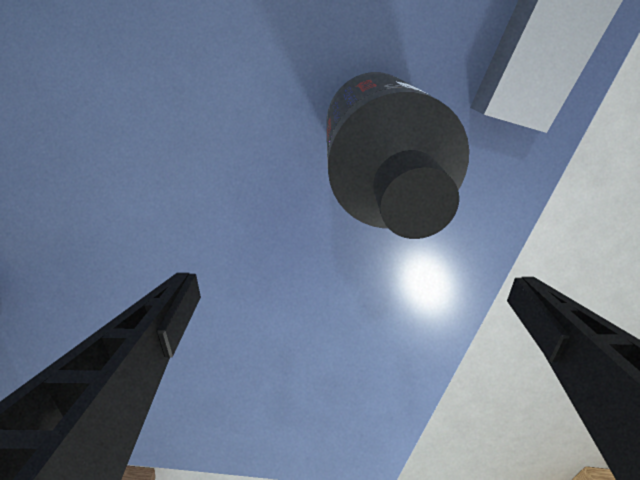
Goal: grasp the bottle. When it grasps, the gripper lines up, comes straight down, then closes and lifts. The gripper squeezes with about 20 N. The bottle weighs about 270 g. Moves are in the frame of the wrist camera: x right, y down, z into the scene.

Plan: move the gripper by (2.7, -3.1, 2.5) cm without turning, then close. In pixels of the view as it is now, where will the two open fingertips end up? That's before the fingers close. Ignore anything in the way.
(294, 194) and (544, 197)

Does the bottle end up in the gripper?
Yes.

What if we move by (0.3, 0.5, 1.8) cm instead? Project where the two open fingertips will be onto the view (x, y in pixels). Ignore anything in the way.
(225, 292) and (491, 296)

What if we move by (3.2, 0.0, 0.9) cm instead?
(305, 281) and (591, 284)

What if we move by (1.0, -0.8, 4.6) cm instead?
(259, 253) and (476, 255)

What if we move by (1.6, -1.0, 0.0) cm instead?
(251, 251) and (562, 254)
